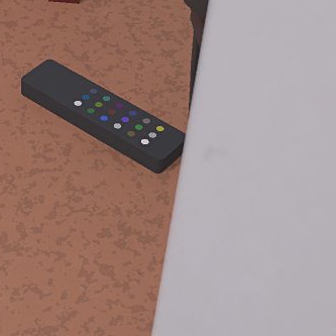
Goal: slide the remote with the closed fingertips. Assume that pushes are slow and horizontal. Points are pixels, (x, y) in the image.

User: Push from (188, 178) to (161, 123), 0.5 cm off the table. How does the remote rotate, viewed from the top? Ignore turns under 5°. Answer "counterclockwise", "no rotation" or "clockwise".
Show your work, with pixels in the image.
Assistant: In the image, it goes mostly up.
The center of mass is at (101, 113).
The push's line passes right of the center of mass.
Pushing up, right of the center of mass, turns it counterclockwise.
Answer: counterclockwise
